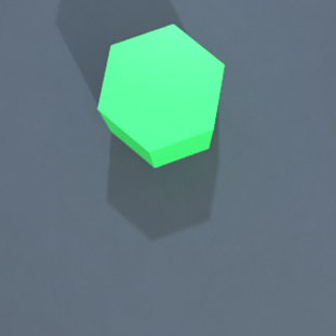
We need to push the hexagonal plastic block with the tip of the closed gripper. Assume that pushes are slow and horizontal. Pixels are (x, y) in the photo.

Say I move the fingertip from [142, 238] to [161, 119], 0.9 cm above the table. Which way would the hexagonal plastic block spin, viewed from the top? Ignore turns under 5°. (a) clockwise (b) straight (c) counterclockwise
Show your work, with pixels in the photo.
In the photo, it goes mostly up.
The center of mass is at [163, 100]. Projected to the push's height, it's at [164, 108].
The push's line passes through the center of mass.
Pushing up, through the center of mass, slides it with almost no turn.
Answer: b
